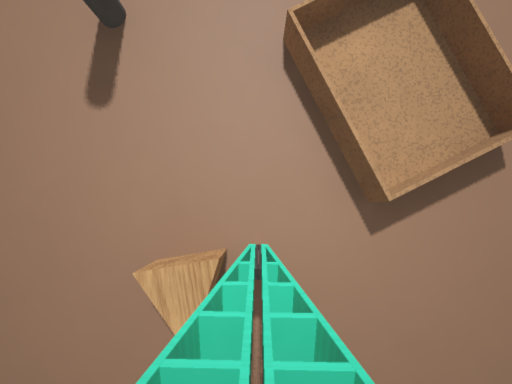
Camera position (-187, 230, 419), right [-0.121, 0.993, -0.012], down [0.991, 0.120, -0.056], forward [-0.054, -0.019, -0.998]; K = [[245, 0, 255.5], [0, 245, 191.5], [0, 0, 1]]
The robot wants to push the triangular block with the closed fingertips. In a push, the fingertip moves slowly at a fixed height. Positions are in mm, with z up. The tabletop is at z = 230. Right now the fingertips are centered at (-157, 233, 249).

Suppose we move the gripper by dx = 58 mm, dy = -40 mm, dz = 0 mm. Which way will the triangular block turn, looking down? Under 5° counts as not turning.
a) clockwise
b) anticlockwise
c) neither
a
